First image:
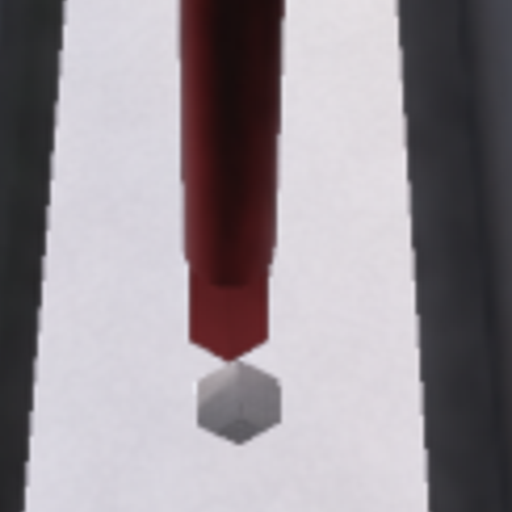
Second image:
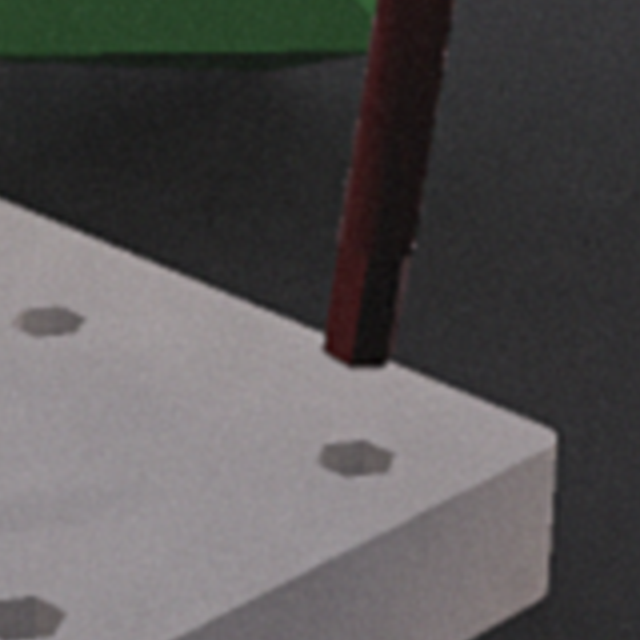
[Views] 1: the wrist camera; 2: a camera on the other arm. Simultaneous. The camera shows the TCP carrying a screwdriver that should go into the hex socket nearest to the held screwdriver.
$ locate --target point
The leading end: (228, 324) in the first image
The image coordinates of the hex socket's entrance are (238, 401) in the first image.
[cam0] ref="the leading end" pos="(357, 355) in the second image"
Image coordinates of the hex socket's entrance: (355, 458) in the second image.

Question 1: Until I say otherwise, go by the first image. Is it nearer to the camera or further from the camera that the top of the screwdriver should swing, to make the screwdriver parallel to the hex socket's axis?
Further

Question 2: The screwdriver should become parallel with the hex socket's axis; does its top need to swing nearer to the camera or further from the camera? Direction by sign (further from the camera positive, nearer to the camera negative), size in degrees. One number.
6

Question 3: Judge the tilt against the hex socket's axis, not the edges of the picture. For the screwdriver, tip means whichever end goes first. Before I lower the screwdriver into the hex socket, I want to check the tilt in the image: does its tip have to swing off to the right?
Yes

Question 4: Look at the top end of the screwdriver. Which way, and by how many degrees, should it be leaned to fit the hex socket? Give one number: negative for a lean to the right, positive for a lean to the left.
+2°

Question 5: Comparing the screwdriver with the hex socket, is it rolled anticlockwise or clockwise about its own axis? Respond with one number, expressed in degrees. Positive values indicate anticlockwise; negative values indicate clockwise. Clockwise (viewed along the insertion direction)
-1

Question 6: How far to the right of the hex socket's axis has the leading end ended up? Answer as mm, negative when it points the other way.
-0.4

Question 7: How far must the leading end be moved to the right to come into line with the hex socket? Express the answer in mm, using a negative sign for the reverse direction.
0.4

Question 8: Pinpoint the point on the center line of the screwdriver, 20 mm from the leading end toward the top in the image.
(230, 159)

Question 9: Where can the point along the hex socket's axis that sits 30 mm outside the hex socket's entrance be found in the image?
(221, 123)

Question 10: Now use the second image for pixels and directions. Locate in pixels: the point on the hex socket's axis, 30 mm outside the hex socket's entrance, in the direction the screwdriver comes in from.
(371, 111)

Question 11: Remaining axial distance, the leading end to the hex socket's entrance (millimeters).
9.2 mm

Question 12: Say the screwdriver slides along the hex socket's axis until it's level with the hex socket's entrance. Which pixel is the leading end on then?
(353, 460)

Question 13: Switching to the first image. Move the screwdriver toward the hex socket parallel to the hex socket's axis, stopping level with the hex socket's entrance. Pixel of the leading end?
(233, 402)
